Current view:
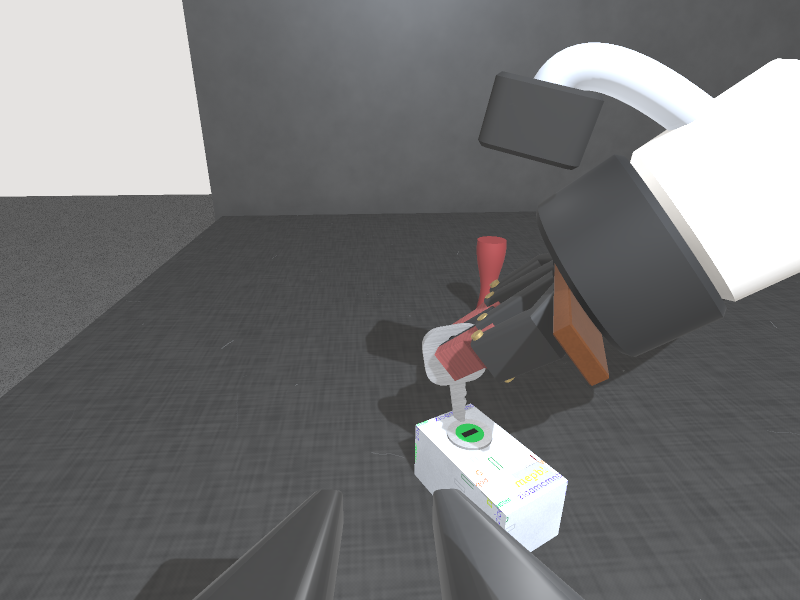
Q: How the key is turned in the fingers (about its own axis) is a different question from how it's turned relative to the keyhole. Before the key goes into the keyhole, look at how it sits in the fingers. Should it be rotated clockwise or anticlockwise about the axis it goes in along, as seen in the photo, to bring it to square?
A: It should be rotated clockwise.
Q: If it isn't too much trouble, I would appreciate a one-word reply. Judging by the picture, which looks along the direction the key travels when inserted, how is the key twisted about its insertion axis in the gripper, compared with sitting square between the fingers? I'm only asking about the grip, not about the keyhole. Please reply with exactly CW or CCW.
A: CCW
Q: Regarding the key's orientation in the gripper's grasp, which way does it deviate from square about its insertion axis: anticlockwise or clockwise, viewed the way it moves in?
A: Anticlockwise
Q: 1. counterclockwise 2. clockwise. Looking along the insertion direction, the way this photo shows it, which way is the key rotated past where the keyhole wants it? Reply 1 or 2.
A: 2
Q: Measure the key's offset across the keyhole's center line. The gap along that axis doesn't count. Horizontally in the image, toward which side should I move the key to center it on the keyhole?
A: The right.
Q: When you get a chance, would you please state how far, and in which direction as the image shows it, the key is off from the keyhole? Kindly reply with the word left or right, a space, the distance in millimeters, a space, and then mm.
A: left 3.9 mm
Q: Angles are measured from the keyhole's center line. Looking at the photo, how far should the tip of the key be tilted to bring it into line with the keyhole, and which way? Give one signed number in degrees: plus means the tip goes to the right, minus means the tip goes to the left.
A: -8.7°
